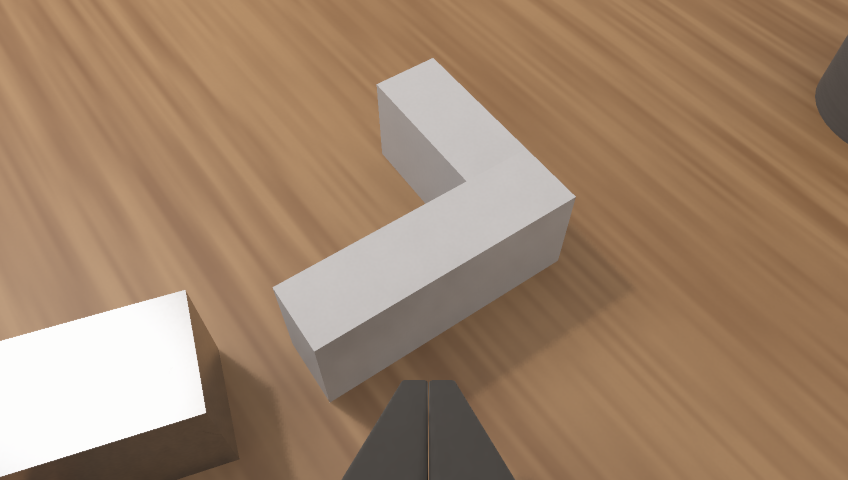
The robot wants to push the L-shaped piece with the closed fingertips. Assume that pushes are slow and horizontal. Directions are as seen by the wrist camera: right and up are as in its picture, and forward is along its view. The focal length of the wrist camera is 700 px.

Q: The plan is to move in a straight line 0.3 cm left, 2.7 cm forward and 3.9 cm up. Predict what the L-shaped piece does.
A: It slides, and turns clockwise by about 20° (seen from above).

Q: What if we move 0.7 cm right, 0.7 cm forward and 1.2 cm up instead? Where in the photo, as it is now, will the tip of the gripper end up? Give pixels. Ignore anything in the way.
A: (460, 343)
